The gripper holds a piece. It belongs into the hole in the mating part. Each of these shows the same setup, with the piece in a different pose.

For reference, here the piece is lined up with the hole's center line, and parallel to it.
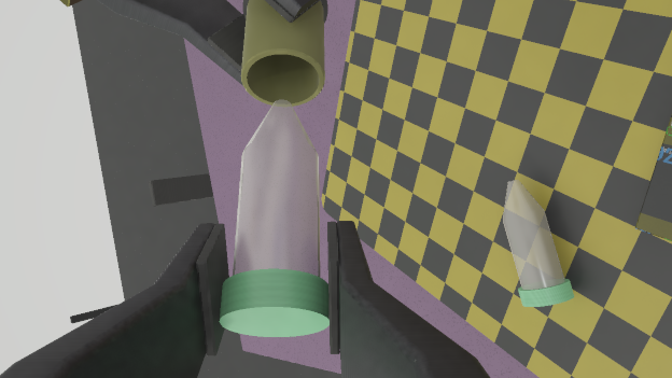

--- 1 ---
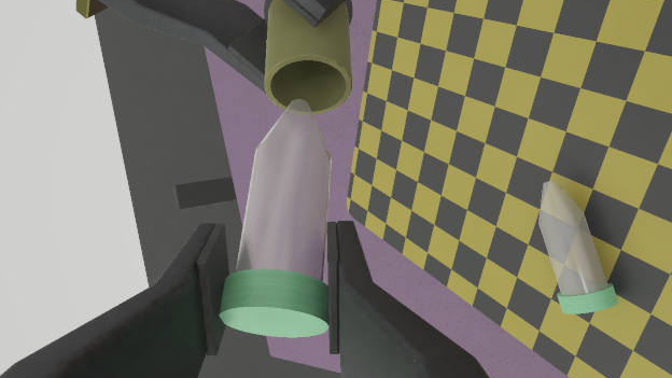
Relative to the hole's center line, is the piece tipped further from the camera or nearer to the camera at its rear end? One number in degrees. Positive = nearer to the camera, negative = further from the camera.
-1
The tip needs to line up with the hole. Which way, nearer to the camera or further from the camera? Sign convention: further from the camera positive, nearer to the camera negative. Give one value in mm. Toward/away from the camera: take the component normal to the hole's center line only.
-4

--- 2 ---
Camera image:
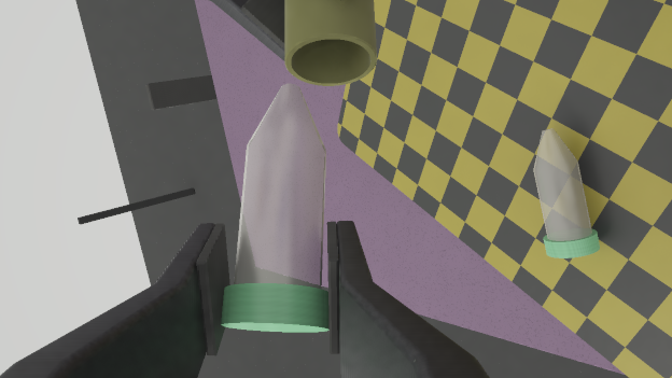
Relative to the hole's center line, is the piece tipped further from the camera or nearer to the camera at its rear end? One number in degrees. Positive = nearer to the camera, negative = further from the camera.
1
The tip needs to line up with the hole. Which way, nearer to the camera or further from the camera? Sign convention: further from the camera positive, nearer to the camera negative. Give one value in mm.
-3

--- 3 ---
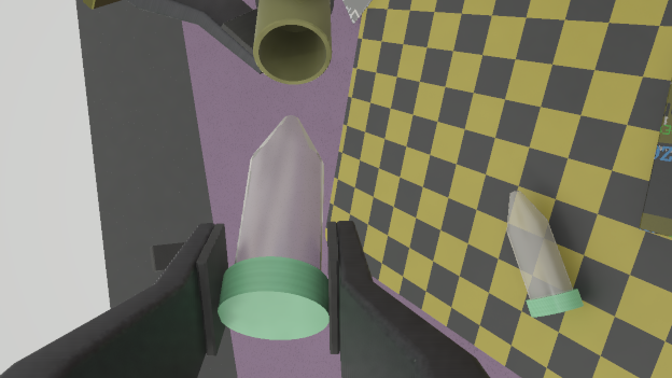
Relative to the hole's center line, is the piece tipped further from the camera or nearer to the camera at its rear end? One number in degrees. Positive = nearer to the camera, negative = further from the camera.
0
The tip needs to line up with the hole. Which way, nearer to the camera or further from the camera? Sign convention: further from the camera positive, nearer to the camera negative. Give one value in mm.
-8

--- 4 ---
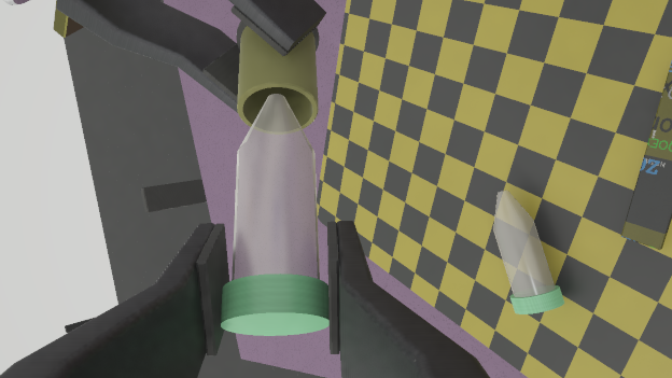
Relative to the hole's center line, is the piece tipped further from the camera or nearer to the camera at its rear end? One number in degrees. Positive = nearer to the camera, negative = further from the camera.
-4
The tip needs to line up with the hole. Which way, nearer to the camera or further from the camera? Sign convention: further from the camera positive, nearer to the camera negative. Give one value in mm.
12

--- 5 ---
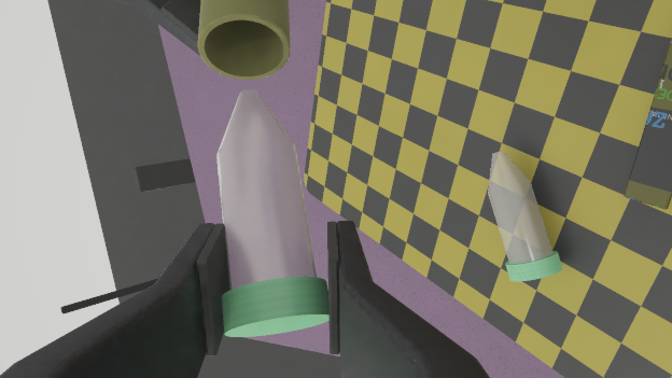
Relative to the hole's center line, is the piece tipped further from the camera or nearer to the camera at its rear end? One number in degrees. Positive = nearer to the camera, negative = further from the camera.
-5
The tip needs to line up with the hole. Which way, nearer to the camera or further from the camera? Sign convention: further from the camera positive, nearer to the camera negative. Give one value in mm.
-7

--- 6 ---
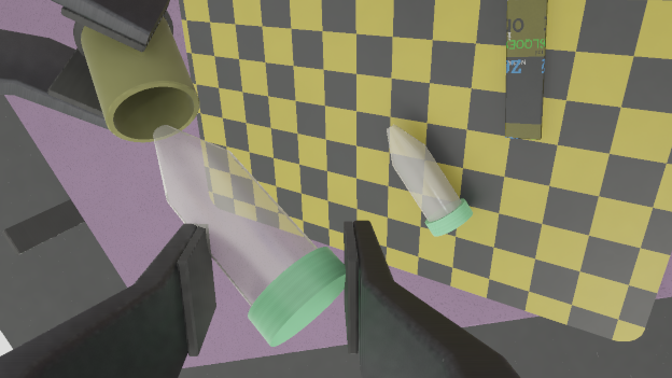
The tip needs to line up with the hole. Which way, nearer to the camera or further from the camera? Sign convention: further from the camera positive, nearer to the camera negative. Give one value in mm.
-3

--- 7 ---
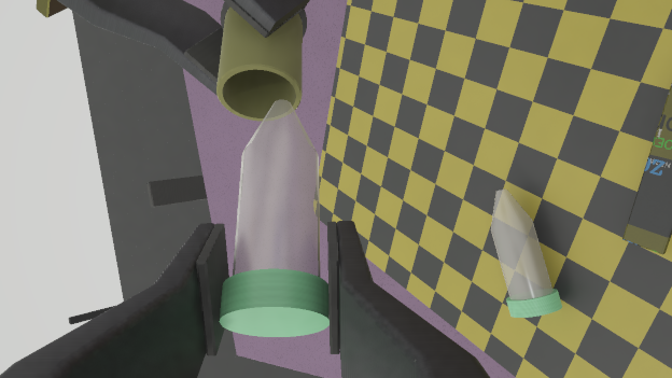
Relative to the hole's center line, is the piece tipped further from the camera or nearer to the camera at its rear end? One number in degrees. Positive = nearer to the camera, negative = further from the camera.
0
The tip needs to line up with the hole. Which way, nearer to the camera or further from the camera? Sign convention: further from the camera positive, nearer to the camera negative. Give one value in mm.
2
